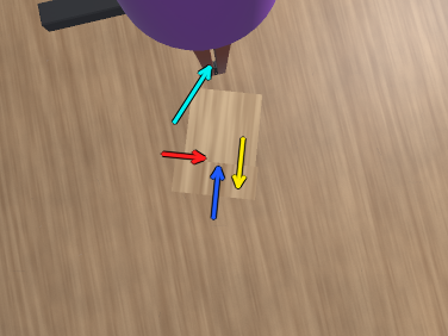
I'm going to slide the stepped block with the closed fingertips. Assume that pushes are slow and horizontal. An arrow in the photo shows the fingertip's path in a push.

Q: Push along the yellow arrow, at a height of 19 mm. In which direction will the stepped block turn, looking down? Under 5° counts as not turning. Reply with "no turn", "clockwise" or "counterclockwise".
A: clockwise

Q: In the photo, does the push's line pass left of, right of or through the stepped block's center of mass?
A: Right of it

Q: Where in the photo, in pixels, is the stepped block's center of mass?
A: (219, 159)

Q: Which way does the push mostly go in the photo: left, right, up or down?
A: down

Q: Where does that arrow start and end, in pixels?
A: From (243, 138) to (238, 186)
